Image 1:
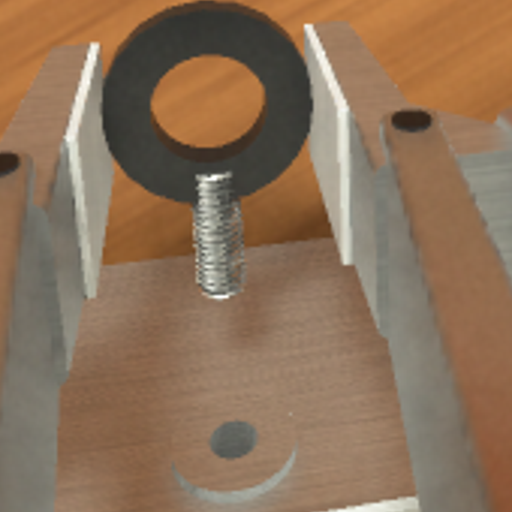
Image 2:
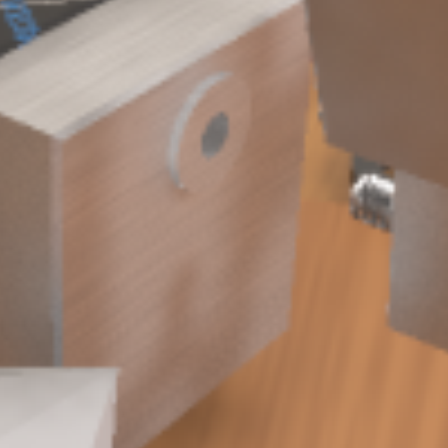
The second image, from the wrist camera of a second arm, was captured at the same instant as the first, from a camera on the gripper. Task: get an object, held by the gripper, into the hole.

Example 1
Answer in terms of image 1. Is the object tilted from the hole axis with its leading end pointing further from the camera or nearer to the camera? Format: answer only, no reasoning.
Further
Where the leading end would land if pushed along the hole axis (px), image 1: [233, 439]
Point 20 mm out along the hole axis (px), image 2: [312, 176]
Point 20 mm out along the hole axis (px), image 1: [226, 335]
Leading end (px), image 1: [222, 284]
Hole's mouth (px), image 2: [215, 135]
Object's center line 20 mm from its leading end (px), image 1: [214, 174]
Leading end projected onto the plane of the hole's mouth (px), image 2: [215, 135]
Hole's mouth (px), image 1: [233, 439]
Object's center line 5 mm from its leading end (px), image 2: [387, 206]
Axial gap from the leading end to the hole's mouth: 29 mm
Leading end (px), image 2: [361, 196]
